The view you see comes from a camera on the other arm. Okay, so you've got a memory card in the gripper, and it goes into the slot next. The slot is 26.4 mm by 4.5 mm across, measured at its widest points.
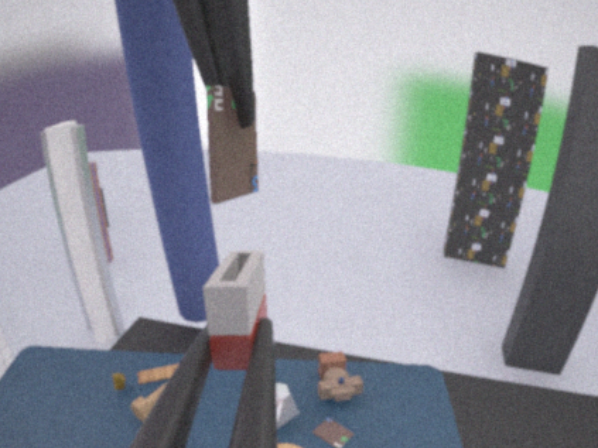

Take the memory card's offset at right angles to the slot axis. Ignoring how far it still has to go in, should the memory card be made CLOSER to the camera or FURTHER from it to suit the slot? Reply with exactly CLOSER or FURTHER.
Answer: CLOSER
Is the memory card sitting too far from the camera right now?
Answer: Yes
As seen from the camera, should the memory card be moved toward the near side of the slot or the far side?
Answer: near
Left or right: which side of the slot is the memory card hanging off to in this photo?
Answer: right
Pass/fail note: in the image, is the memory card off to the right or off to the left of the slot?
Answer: Off to the right
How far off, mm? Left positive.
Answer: -1.3 mm
